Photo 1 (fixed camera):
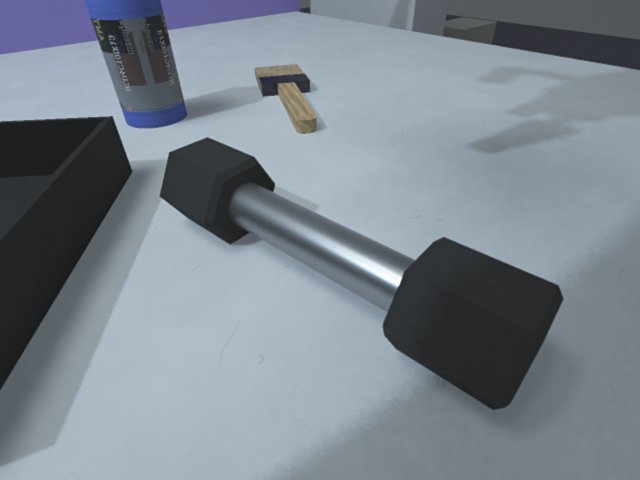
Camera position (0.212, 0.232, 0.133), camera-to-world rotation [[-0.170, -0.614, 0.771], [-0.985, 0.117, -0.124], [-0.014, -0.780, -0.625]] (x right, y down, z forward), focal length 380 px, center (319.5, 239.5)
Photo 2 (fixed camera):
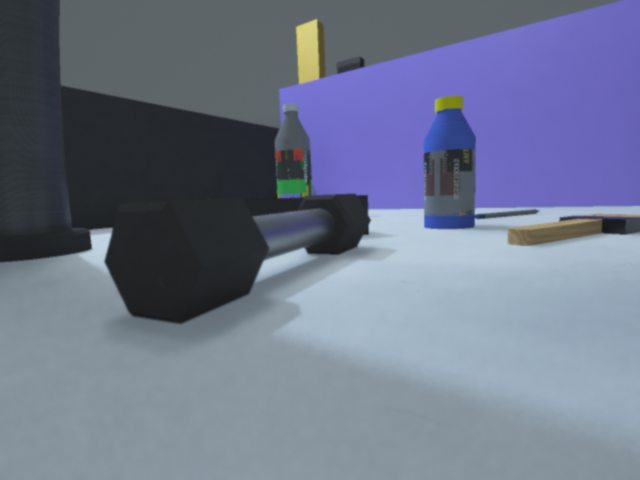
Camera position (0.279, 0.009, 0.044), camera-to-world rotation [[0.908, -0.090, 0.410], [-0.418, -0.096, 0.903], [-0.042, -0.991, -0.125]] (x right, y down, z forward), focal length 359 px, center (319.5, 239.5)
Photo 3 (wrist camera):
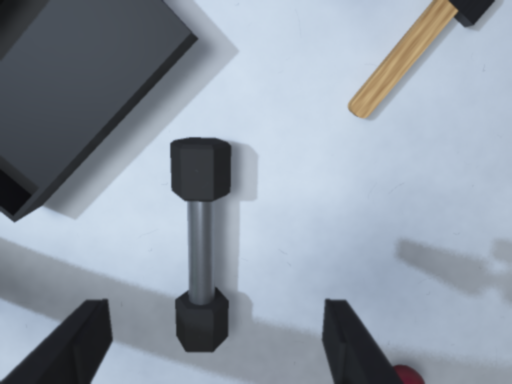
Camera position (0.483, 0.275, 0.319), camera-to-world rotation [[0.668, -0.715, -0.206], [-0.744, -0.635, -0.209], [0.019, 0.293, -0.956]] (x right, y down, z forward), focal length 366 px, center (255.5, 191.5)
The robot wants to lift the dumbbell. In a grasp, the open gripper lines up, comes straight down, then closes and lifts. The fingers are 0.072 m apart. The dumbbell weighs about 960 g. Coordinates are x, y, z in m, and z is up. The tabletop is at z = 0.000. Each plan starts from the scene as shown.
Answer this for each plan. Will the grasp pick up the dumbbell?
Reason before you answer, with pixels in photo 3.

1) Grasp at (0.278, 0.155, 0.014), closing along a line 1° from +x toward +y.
Open fingertips: (179, 350) and (224, 303)
Their height above the table: 0.014 m
Way in: a finger hits the dumbbell at (216, 314).
Answer: No.

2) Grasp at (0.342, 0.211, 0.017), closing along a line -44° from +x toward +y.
Open fingertips: (158, 253) and (237, 247)
Their height above the table: 0.017 m
Way in: clear.
The fingers overlap it by 0.017 m from their tips.
Width at the pads: 0.025 m
Once gripped, the pads press on it about 5° from head-on.
Weight: about 960 g
Center of mass: (201, 248), 0.005 m horizontally from the middle of where it's gripped
The pads can hold that.
Answer: Yes.

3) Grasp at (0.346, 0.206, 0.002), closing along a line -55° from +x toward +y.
Open fingertips: (168, 240) and (245, 247)
Their height above the table: 0.002 m
Way in: clear.
The fingers overlap it by 0.031 m from their tips.
Width at the pads: 0.024 m
Once gripped, the pads press on it about 5° from head-on.
Weight: about 960 g
Center of mass: (201, 248), 0.005 m horizontally from the middle of where it's gripped
The pads can hold that.
Answer: Yes.

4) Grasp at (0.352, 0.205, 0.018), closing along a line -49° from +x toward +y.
Open fingertips: (170, 247) and (250, 247)
Their height above the table: 0.018 m
Way in: clear.
The fingers overlap it by 0.016 m from their tips.
Width at the pads: 0.024 m
Once gripped, the pads press on it head-on.
Weight: about 960 g
Center of mass: (201, 248), 0.001 m horizontally from the middle of where it's gripped
The pads can hold that.
Answer: Yes.
